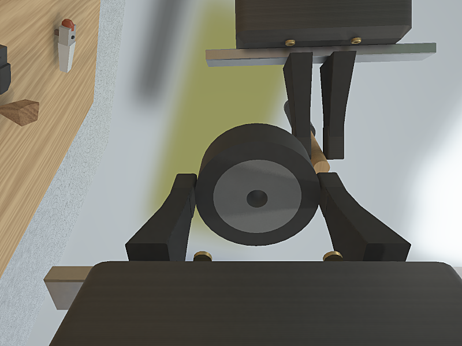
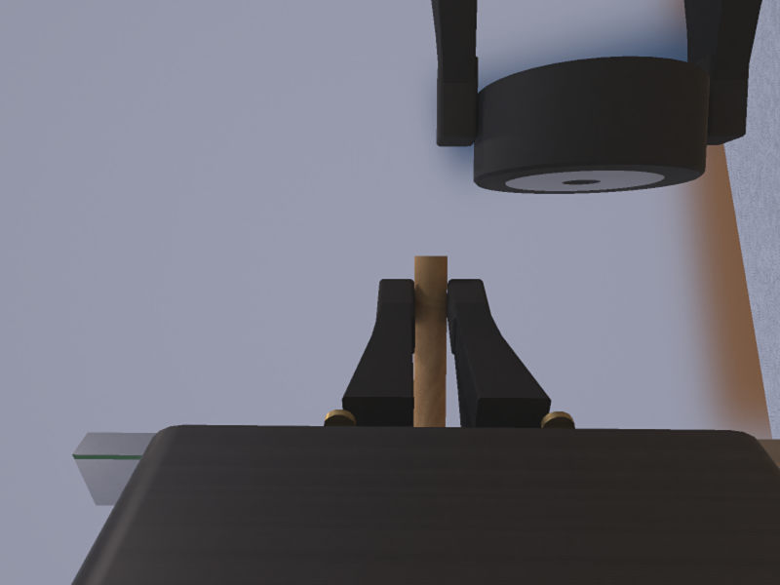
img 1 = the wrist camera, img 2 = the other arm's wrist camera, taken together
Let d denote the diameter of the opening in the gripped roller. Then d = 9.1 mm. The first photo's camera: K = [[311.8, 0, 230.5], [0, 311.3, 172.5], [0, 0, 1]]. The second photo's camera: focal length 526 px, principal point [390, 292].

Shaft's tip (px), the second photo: [431, 255]
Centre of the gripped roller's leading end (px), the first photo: [255, 174]
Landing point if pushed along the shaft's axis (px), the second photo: [578, 256]
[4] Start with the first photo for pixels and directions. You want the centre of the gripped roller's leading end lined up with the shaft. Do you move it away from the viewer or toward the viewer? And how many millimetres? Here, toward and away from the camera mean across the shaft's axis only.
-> Away, 17.8 mm
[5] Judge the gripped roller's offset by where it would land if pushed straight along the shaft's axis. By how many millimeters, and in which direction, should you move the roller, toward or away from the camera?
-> 17.8 mm away from the camera
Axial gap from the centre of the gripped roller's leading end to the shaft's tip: 18.5 mm
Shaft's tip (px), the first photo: [321, 168]
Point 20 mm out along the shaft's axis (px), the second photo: [431, 180]
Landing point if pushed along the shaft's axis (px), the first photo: [253, 157]
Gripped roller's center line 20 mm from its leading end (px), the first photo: [257, 197]
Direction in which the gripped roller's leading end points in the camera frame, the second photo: [-0.01, 1.00, 0.07]
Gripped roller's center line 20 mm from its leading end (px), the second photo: [583, 100]
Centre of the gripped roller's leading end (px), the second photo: [581, 182]
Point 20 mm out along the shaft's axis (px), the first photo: [331, 187]
